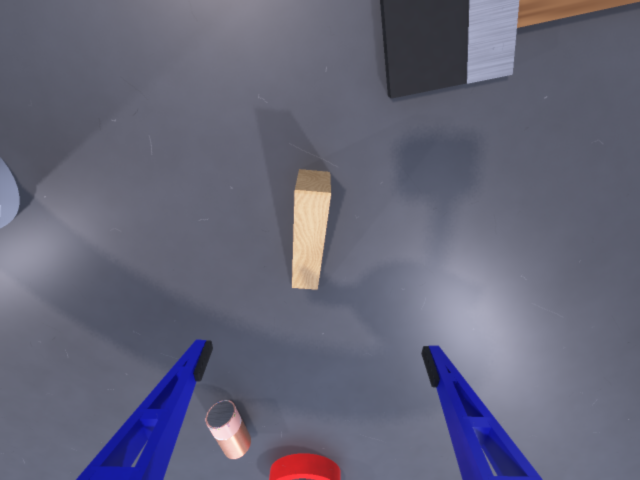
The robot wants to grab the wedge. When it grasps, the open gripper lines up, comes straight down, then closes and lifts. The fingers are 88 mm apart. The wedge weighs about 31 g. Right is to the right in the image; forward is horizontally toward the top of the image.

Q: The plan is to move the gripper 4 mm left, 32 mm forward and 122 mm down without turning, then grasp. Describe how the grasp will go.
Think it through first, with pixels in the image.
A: Open fingertips: (250, 173) and (378, 176)
Their height above the table: 11 mm
Way in: clear.
The fingers overlap it by 28 mm from their tips.
Width at the pads: 22 mm
Once gripped, the pads press on it head-on.
Weight: about 31 g
Center of mass: (310, 225), 38 mm horizontally from the middle of where it's gripped
The pads can hold that.
Answer: It's held firmly, and lifts cleanly.

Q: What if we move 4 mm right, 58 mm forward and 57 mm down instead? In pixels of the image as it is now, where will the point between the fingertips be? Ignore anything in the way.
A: (328, 169)

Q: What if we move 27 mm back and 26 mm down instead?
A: (318, 344)

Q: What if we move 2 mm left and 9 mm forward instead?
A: (313, 332)

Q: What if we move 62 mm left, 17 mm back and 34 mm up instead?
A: (143, 452)
